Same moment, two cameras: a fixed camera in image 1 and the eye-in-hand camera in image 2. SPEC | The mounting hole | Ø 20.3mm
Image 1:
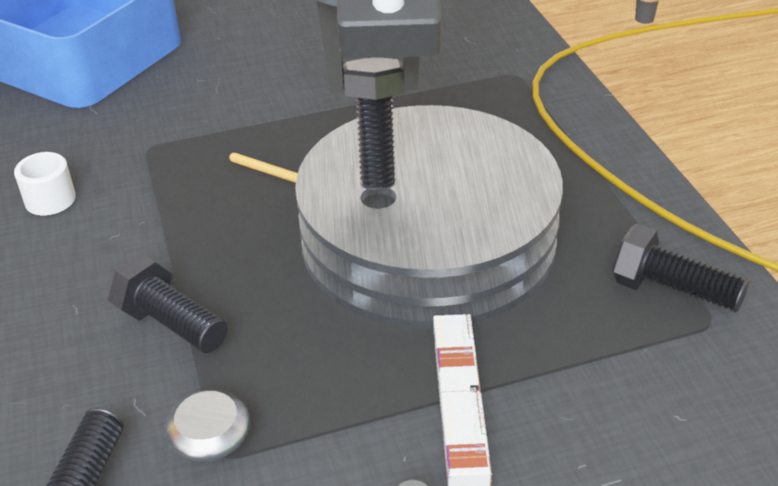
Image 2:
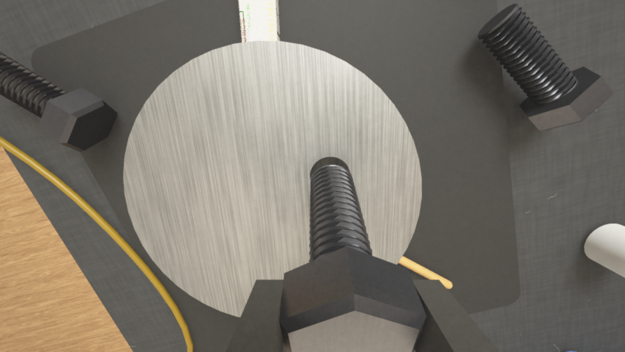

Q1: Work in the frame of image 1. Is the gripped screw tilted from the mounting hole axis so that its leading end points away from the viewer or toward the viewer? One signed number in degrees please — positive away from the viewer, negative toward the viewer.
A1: -16

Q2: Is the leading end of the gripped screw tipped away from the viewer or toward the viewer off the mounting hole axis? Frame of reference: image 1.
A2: Toward
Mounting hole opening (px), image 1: [378, 197]
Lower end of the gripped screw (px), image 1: [377, 184]
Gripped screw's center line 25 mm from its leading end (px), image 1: [376, 141]
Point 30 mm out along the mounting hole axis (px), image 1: [376, 153]
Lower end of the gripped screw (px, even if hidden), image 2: [331, 182]
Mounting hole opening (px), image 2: [330, 176]
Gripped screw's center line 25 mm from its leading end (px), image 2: [336, 219]
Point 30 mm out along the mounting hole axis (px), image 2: [335, 198]
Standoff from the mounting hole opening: 9 mm
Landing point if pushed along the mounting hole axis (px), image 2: [330, 176]
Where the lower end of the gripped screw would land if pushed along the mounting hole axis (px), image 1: [378, 197]

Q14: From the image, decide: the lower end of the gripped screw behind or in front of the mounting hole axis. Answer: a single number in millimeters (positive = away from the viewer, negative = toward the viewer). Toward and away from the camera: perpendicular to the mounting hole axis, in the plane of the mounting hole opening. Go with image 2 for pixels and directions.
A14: 0

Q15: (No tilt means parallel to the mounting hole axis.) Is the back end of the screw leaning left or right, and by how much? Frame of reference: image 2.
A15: Left, 4°

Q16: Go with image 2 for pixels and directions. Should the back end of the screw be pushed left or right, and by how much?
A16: Right, 4°
